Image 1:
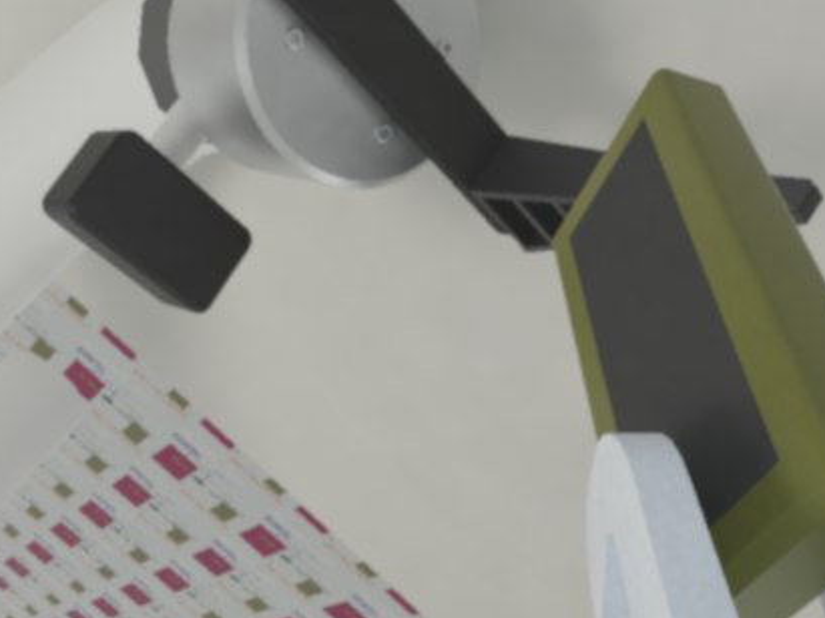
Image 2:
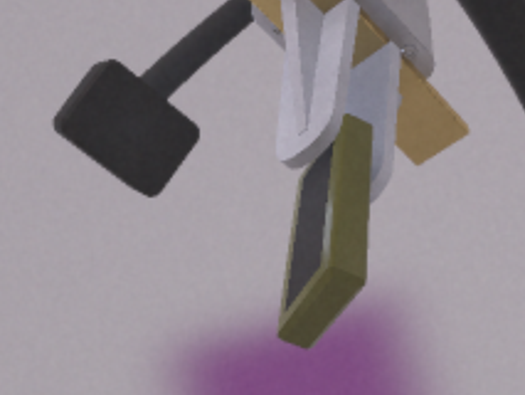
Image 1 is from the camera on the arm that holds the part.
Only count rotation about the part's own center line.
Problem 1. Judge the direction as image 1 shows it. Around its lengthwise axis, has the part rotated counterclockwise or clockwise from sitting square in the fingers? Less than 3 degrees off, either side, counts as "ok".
Clockwise
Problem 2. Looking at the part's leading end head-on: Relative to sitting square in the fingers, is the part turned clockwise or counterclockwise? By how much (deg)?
Counterclockwise, 20.0 degrees
